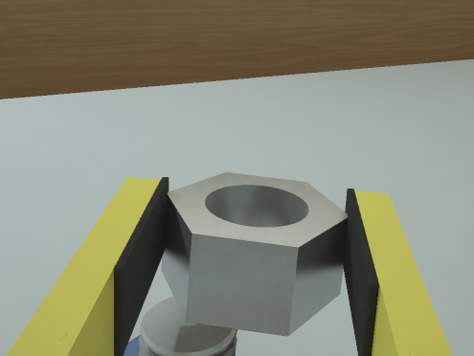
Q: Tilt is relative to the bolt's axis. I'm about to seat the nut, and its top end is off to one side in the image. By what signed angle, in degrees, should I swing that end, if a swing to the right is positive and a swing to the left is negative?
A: -2.2°

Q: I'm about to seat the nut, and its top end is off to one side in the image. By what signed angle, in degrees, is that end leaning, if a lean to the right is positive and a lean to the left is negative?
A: 2.2°

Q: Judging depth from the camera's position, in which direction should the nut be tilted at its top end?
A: Toward the camera's position

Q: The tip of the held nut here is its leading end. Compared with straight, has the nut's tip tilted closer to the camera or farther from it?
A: Closer to the camera.

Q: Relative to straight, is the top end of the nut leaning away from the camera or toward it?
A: It leans 3.2 degrees away from the camera.

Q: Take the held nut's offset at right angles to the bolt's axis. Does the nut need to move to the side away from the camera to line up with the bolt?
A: No

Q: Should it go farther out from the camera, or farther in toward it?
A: Farther in toward the camera, 2.2 mm.

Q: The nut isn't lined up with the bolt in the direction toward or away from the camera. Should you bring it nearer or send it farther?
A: Nearer

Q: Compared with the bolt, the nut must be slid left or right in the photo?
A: Left

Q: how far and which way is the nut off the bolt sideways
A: 14.2 mm right

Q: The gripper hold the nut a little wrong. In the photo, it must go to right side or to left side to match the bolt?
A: Left side
